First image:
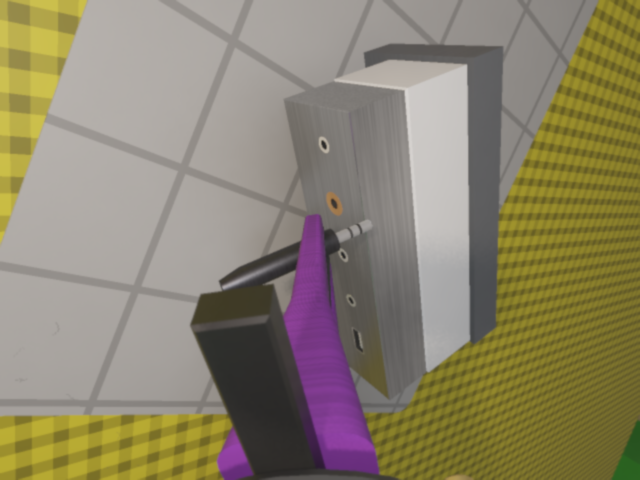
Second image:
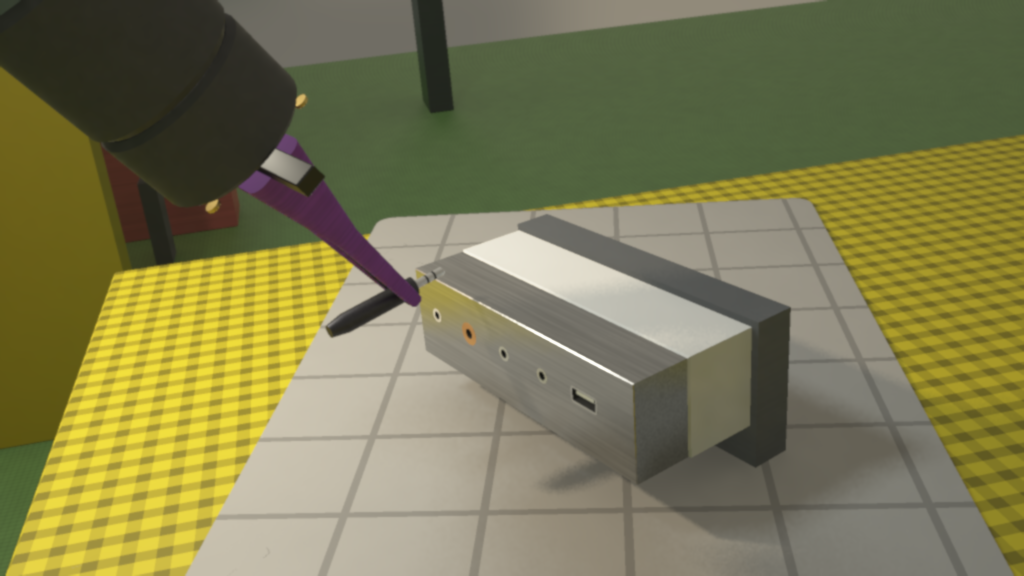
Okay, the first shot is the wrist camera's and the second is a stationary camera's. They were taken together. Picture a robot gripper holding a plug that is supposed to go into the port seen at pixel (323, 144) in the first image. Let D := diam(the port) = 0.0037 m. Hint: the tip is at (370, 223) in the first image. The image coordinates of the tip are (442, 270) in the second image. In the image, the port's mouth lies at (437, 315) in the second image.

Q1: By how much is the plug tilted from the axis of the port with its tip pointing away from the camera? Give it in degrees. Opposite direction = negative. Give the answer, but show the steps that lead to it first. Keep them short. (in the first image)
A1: If it were straight, the plug would be seen about 58° from end-on
It's seen about 65° from end-on
Its rear end leans 65 - 58 = 7° away from the camera, so its tip points toward the camera
Answer: -7
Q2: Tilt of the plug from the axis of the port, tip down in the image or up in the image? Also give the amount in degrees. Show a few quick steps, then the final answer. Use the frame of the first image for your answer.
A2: Tip at (370, 223)
50 mm back along its center line: (230, 284)
If it were straight, that would be at (239, 295)
The difference has a component of 11.0 px up in the image
At about 3.4 px/mm, that's 11.0 / 3.4 = 3.2 mm
Its rear end leans asin(3.2 / 50) = 4° that way, so its tip points down in the image
Answer: Down, 4°
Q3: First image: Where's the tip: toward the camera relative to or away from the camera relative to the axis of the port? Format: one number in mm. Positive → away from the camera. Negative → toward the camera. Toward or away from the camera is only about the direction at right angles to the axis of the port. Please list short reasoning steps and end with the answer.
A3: The first image: tip at (370, 223), port at (323, 144)
The second image: tip at (442, 270), port at (437, 315)
Let g be the gap along the axis, d the offset away from the first image's camera, and s the offset downward in the first image
s ≈ 31.5 mm
In the first image it looks -4.4 mm out along the axis: 0.85 g + 0.52 d - 0.05 s = -4.4
In the second image it looks -15.8 mm across the axis (down is positive): 1.0 d = -15.8
Solving: g = 6.3 mm, d = -15.8 mm
Answer: -15.8
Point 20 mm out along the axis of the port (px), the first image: (277, 164)
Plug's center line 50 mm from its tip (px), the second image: (334, 328)
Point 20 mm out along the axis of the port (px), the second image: (396, 330)
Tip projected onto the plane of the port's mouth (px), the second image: (456, 265)
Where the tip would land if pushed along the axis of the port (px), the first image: (384, 216)
